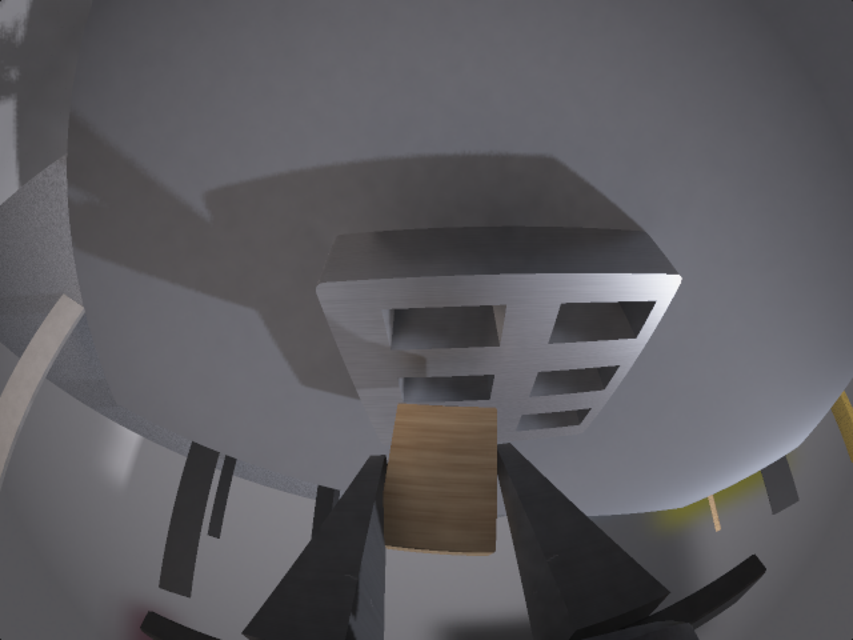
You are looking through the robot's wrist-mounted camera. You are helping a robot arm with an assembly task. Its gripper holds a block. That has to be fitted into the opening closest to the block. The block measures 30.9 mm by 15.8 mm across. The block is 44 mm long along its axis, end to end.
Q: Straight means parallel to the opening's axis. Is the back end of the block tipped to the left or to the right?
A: left
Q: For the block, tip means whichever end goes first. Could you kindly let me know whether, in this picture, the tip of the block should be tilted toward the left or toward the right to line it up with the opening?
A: The tip should be tilted toward the left.
